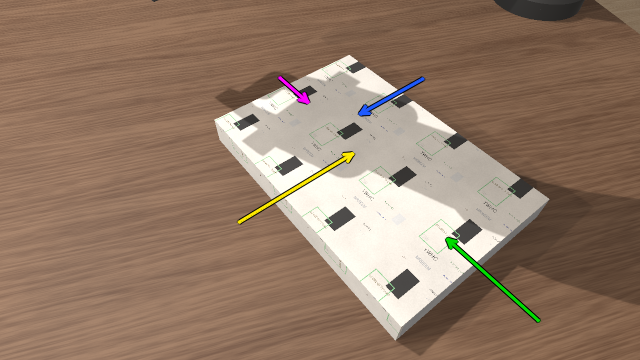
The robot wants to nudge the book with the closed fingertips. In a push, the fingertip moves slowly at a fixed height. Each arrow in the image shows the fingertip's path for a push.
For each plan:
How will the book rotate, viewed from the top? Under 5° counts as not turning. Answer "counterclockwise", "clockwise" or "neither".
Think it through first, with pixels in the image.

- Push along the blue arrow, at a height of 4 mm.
Center of mass: [367, 166]
Path: [422, 78] to [360, 113]
Looking along the push, its line passes 47 mm right of the center of mass.
Pushing on the right turns it counterclockwise.
Answer: counterclockwise
